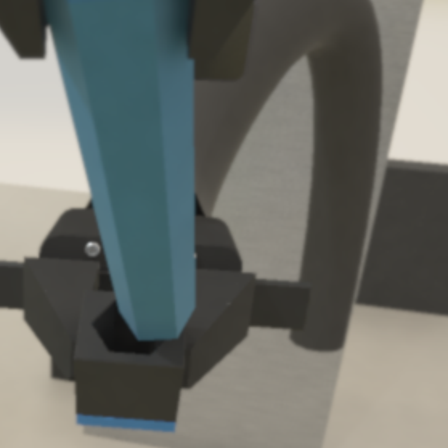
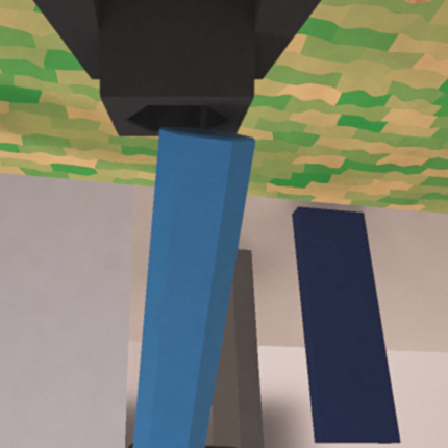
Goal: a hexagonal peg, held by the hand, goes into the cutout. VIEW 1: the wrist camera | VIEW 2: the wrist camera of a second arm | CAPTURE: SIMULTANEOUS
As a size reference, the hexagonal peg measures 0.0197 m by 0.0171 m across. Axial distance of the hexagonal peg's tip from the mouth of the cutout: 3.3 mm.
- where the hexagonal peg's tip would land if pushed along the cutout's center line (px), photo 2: (207, 115)
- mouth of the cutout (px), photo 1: (132, 326)
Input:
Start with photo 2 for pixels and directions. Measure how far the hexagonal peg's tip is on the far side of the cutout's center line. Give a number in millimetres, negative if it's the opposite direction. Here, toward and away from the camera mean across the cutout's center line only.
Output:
-3.2
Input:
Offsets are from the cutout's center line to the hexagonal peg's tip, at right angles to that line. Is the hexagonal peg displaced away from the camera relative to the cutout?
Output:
No
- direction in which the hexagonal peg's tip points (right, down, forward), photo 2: [0.10, -0.91, -0.40]
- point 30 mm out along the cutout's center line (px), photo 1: (137, 237)
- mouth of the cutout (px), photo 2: (177, 120)
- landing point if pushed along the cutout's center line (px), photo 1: (156, 318)
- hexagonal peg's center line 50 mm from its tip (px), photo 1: (143, 201)
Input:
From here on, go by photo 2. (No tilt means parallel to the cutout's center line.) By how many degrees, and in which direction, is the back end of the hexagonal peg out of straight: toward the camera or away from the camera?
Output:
19°, away from the camera
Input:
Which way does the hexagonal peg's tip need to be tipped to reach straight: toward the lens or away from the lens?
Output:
Away from the lens, by 19°.
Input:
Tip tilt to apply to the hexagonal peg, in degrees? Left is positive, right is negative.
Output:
+7°
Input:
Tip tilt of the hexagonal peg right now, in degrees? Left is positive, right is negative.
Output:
-7°
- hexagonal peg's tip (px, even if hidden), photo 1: (157, 309)
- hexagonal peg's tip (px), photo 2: (207, 132)
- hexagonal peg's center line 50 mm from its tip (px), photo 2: (181, 345)
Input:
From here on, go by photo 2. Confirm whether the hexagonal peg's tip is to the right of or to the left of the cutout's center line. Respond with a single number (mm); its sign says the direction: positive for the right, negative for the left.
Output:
+6.3
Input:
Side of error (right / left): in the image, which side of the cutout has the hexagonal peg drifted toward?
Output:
Right
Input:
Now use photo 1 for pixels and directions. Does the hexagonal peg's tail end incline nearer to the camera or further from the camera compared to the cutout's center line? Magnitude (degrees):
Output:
nearer, 20°
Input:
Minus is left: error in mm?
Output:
6.2 mm
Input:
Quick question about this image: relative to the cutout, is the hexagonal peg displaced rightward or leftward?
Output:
It's displaced rightward.
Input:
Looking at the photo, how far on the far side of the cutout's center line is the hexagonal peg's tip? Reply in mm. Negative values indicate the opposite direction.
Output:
+3.4
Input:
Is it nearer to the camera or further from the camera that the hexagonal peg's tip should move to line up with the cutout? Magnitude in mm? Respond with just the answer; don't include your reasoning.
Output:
nearer, 3.4 mm
